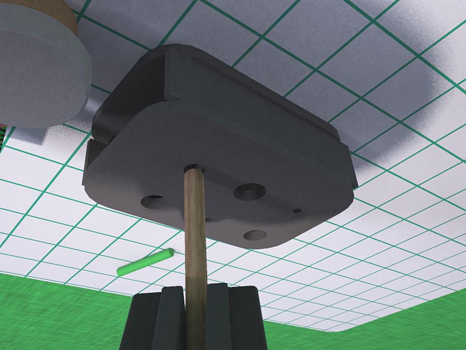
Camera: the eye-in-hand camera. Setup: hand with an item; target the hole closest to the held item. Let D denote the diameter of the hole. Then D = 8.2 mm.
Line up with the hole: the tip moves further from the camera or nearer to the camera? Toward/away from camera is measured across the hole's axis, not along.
further
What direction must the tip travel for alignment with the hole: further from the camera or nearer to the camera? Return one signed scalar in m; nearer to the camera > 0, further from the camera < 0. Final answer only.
-0.0026
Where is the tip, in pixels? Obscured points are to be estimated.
(193, 170)
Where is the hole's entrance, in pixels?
(194, 170)
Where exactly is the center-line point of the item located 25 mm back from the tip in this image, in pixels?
(195, 229)
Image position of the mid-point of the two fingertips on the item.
(197, 313)
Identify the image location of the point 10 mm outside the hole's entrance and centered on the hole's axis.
(194, 192)
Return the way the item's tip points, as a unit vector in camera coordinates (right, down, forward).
[-0.07, -0.83, 0.56]
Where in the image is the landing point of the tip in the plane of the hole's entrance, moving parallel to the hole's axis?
(193, 166)
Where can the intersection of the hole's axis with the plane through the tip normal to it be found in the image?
(194, 174)
